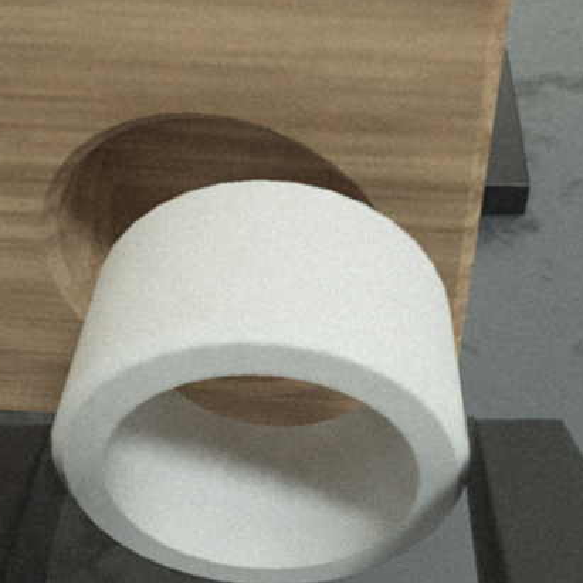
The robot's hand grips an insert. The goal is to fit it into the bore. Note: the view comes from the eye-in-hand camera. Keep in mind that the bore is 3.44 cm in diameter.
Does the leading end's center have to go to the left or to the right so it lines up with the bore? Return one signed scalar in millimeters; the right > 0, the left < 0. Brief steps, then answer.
Leading end at (274, 338), bore at (223, 279)
Gap along the axis ≈ 9.0 mm
Pushed straight in, it lands at (287, 274)
Its miss has a component of 61.7 px to the right
Scale that way ≈ 9.91 px/mm
Offset = 61.7 / 9.91 = 6.2 mm
Answer: -6.2
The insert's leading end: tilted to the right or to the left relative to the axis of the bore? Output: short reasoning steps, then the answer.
Leading end at (274, 338)
10 mm back along its center line: (268, 416)
If it were straight, that would be at (258, 420)
The difference has a component of 9.2 px to the right
At about 11.54 px/mm, that's 9.2 / 11.54 = 0.8 mm
Its rear end leans asin(0.8 / 10) = 5° that way, so its leading end points to the left
Answer: left
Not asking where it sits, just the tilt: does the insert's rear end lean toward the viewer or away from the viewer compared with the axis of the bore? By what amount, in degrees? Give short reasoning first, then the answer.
If it were straight, the insert would be seen about 47° from end-on
It's seen about 42° from end-on
Its rear end leans 47 - 42 = 5° toward the viewer, so its leading end points away from the viewer
Answer: 5° toward
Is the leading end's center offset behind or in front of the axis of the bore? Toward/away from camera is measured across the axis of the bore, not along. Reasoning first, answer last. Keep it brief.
Leading end at (274, 338), bore at (223, 279)
Gap along the axis ≈ 9.0 mm
Pushed straight in, it lands at (287, 274)
Its miss has a component of 21.5 px toward the viewer
Scale that way ≈ 7.29 px/mm
Offset = 21.5 / 7.29 = 2.9 mm
Answer: in front
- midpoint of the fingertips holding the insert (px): (266, 437)
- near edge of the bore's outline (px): (251, 135)
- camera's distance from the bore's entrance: 8.5 cm
